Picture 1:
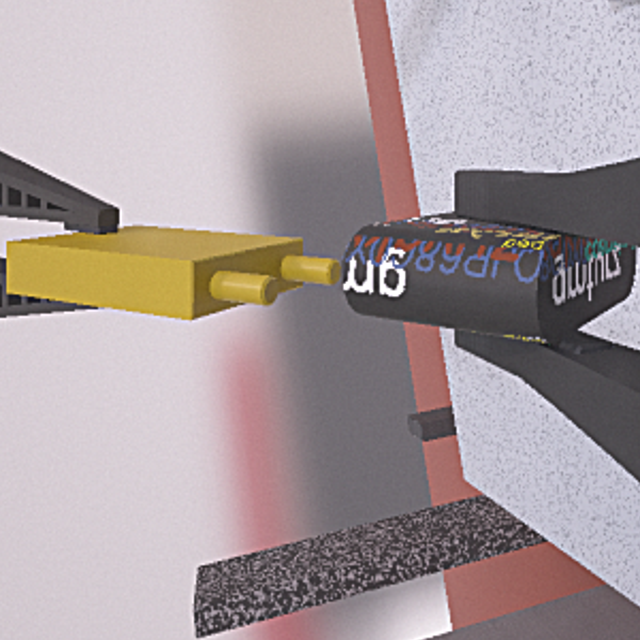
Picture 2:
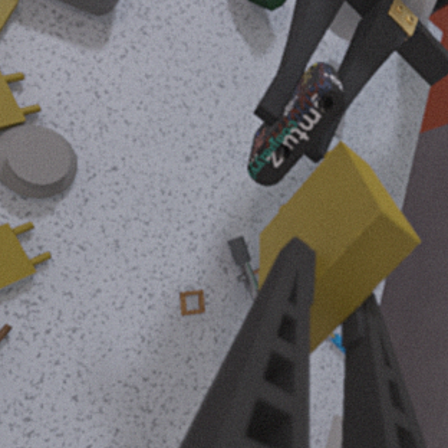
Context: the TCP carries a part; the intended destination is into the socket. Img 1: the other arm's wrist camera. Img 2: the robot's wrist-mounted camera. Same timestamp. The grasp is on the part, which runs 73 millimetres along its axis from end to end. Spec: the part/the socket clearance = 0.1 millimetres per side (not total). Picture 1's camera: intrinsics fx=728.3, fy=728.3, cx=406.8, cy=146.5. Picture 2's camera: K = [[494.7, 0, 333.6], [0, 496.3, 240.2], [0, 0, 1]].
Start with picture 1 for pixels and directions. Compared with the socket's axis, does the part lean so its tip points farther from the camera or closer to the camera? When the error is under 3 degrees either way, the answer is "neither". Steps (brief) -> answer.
Tip at (306, 281)
50 mm back along its center line: (139, 262)
If it were straight, that would be at (157, 262)
The difference has a component of 18.5 px closer to the camera
At about 3.23 px/mm, that's 18.5 / 3.23 = 5.7 mm
Its tail end leans asin(5.7 / 50) = 7° that way, so its tip points farther from the camera
Answer: Farther

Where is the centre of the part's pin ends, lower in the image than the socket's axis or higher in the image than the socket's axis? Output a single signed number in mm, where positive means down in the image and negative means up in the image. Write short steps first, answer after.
Tip at (306, 281), socket at (399, 260)
Gap along the axis ≈ 29.4 mm
Pushed straight in, it lands at (419, 295)
Its miss has a component of 32.6 px down in the image
Scale that way ≈ 5.19 px/mm
Offset = 32.6 / 5.19 = 6.3 mm
Answer: 6.3

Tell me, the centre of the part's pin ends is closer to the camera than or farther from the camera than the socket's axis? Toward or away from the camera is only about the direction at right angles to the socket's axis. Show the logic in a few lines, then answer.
Picture 1: tip at (306, 281), socket at (399, 260)
Picture 2: tip at (309, 185), socket at (304, 128)
Let g be the gap along the axis, d the offset away from picture 1's camera, and s the offset downward in picture 1
s ≈ 6.3 mm
In picture 1 it looks 20.2 mm out along the axis: 0.84 g - 0.54 d + 0.01 s = 20.2
In picture 2 it looks 19.2 mm out along the axis: 0.31 g + 0.82 d + 0.48 s = 19.2
Solving: g = 29.5 mm, d = 8.6 mm
Answer: Farther

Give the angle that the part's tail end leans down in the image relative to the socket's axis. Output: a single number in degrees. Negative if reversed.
1
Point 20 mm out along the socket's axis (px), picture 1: (318, 252)
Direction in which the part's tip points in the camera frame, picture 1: [0.90, 0.01, -0.44]
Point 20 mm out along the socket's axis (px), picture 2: (304, 146)
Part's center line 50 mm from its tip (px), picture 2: (325, 247)
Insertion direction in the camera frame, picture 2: [-0.06, -0.51, 0.86]
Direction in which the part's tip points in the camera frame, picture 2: [-0.13, -0.42, 0.90]
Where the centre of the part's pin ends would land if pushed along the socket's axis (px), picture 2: (307, 154)

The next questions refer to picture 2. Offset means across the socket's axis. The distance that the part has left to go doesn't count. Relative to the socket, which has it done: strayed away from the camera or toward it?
away

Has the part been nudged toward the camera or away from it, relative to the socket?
Away from it

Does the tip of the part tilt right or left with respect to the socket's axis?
Left

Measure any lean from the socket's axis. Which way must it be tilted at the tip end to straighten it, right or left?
right
